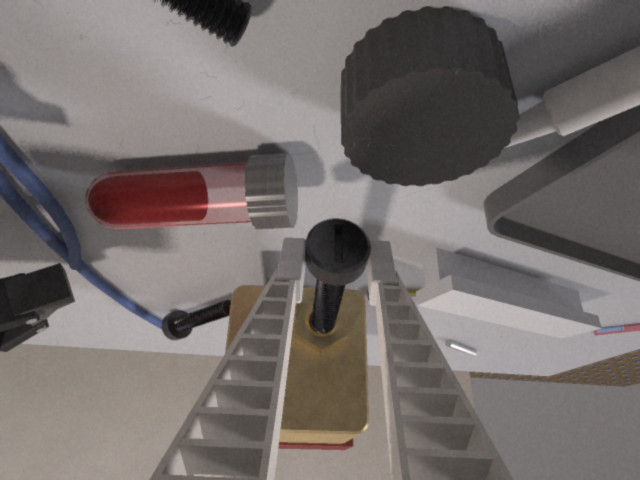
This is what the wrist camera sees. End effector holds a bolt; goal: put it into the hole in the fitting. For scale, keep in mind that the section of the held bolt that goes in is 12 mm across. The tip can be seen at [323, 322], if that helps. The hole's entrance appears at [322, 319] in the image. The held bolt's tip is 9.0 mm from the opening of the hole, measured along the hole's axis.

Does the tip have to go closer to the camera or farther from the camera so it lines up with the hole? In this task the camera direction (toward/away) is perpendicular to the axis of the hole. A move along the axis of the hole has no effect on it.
farther
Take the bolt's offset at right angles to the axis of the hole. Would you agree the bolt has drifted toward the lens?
Yes
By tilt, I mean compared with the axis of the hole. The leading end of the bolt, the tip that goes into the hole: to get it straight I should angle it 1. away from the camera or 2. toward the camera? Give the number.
1
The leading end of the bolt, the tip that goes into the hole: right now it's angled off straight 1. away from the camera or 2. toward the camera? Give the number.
2
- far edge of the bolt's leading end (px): [325, 311]
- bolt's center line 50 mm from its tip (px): [332, 273]
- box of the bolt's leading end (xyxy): [311, 311, 334, 334]
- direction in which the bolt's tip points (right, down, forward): [-0.07, 0.54, 0.84]
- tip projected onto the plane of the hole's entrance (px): [321, 328]
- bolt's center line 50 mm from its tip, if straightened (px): [332, 283]
